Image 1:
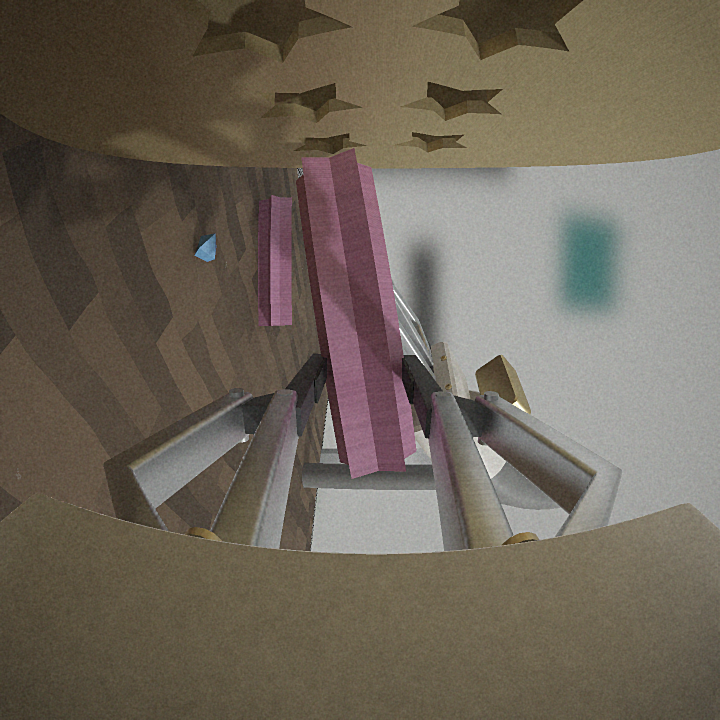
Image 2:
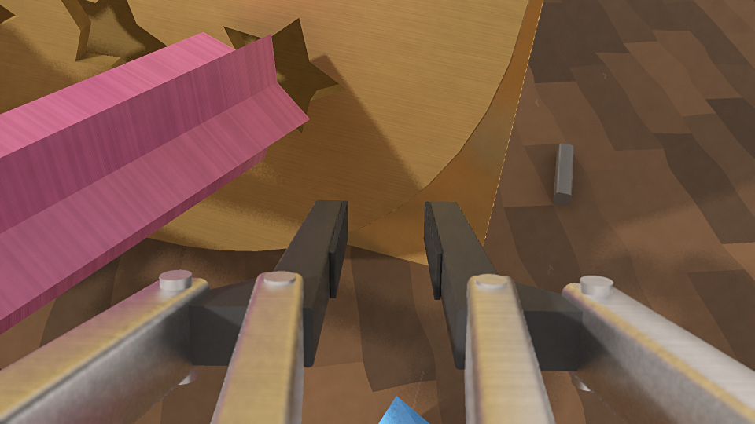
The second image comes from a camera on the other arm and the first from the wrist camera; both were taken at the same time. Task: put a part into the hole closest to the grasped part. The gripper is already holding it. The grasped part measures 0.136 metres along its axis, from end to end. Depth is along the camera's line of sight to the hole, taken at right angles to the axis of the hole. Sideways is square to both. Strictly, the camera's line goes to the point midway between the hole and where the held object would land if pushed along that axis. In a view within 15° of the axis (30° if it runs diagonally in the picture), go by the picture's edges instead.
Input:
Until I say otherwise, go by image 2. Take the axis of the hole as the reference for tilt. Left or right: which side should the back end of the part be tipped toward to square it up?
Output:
Right
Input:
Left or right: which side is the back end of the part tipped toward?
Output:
Left
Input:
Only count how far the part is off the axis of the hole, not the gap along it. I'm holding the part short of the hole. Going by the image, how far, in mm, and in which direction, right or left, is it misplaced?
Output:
4 mm, left
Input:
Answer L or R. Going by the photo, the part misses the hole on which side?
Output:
L
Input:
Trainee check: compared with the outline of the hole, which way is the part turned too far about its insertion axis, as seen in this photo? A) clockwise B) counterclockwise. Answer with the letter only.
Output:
A
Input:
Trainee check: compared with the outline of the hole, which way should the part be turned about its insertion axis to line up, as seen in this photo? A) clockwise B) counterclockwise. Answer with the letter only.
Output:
B
